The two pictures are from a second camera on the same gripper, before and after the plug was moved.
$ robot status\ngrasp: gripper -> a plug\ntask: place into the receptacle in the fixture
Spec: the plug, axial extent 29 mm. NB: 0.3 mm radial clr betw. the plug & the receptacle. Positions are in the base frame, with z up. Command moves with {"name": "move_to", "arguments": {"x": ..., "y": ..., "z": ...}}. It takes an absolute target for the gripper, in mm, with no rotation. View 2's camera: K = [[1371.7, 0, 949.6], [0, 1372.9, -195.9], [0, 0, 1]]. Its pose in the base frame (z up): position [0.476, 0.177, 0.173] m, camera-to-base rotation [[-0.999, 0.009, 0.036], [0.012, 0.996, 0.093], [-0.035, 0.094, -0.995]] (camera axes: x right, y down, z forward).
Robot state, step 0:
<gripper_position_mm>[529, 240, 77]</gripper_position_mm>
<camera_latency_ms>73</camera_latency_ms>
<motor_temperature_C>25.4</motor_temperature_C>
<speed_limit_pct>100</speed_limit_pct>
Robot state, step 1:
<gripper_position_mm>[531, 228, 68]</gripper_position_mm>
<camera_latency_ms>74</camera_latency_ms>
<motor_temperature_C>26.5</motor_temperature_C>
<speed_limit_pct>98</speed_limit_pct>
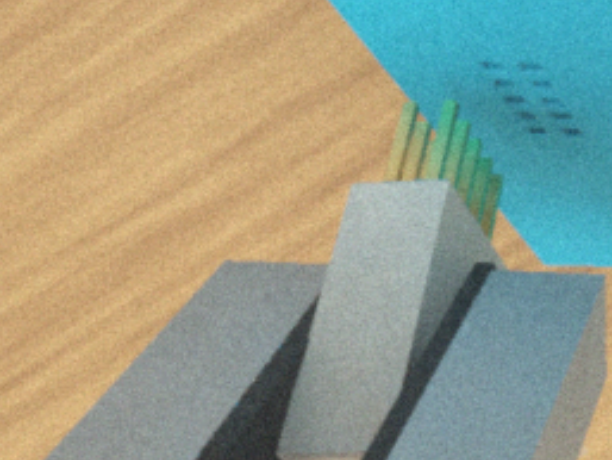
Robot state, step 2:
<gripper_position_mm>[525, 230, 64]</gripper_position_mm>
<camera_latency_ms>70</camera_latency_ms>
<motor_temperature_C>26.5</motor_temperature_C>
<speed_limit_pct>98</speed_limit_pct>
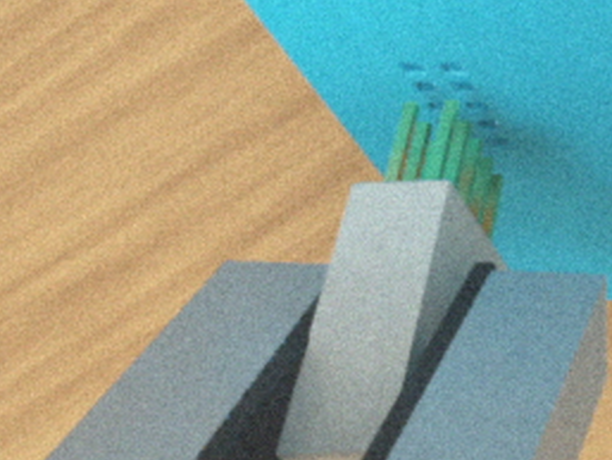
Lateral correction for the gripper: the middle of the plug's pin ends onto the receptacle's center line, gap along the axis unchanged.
{"name": "move_to", "arguments": {"x": 525, "y": 228, "z": 65}}
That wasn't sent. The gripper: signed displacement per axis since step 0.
[-4, -10, -13]
